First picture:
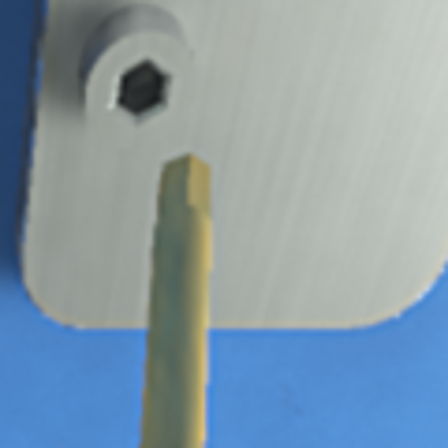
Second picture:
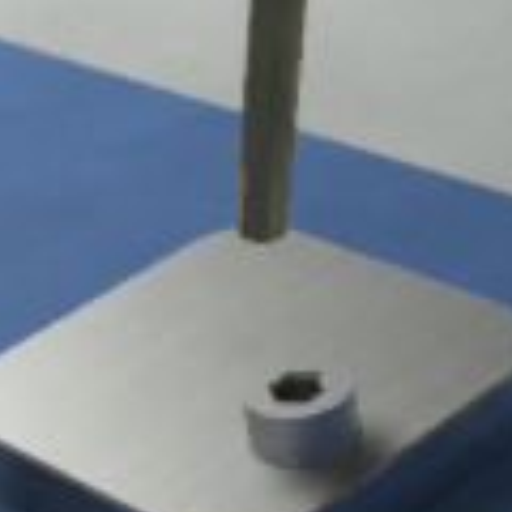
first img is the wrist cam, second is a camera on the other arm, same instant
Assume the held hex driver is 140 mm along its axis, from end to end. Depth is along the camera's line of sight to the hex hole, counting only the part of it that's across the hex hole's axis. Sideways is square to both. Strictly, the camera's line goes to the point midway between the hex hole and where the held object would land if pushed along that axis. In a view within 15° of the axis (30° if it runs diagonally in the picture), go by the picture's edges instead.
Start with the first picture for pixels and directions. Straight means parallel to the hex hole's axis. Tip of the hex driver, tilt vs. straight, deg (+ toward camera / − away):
4°
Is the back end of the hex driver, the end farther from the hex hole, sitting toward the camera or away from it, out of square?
Away from it
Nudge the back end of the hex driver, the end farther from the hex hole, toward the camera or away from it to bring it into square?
Toward the camera
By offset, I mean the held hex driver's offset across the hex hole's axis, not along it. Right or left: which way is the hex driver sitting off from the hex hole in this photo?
right
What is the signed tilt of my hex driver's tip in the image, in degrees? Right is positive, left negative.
11°
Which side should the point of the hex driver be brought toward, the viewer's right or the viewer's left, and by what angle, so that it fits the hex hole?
The viewer's left, 11°
